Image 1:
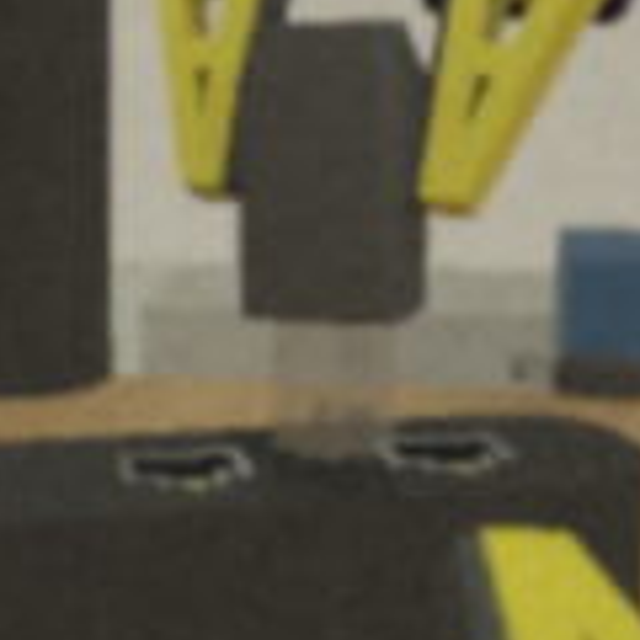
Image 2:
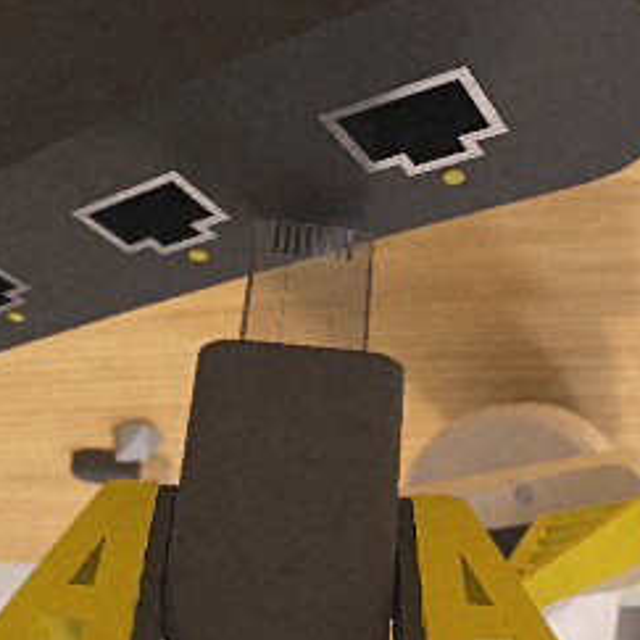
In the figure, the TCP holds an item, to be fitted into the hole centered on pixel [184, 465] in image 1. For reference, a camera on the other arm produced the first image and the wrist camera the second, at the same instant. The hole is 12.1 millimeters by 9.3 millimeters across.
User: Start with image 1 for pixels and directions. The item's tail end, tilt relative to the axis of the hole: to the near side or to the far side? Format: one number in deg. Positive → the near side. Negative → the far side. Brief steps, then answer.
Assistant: If it were straight, the item would be seen about 73° from end-on
It's seen about 75° from end-on
Its tail end leans 75 - 73 = 2° to the far side, so its leading end points to the near side
Answer: -2
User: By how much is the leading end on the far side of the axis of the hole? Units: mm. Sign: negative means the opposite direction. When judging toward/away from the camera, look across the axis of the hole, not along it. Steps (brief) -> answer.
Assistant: Image 1: leading end at (334, 446), hole at (184, 465)
Image 2: leading end at (313, 242), hole at (149, 214)
Let g be the gap along the axis, d the offset away from image 1's camera, and s the offset to the right in image 1
s ≈ 16.9 mm
In image 1 it looks 1.9 mm out along the axis: 0.95 g + 0.31 d - 0.02 s = 1.9
In image 2 it looks 0.0 mm out along the axis: 0.83 g - 0.46 d - 0.31 s = 0.0
Solving: g = 3.8 mm, d = -4.5 mm
Answer: -4.5
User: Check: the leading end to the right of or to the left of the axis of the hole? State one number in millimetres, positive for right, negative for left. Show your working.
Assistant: Leading end at (334, 446), hole at (184, 465)
Gap along the axis ≈ 3.8 mm
Pushed straight in, it lands at (334, 479)
Its miss has a component of 150.2 px right
Scale that way ≈ 8.87 px/mm
Offset = 150.2 / 8.87 = 16.9 mm
Answer: +16.9
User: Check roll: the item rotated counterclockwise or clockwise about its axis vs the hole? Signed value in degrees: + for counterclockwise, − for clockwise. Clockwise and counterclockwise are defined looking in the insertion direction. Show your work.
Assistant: Across its leading end, its midline runs from (285, 442) to (385, 451)
Matched to the hole, that would run from (283, 450) to (385, 443)
So it's rolled about 34° clockwise
Answer: -34
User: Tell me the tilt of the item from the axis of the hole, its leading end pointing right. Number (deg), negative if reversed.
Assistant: +1
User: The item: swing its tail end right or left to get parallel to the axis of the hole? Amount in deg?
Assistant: Right, 1°
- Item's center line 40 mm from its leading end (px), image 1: (331, 79)
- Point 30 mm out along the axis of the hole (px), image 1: (180, 206)
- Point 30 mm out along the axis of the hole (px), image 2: (108, 487)
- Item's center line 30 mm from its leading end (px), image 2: (285, 531)
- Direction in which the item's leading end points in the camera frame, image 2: [0.09, -0.91, 0.41]
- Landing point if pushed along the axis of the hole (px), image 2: (315, 211)
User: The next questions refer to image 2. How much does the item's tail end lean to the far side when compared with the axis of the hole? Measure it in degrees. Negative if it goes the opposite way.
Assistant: -1
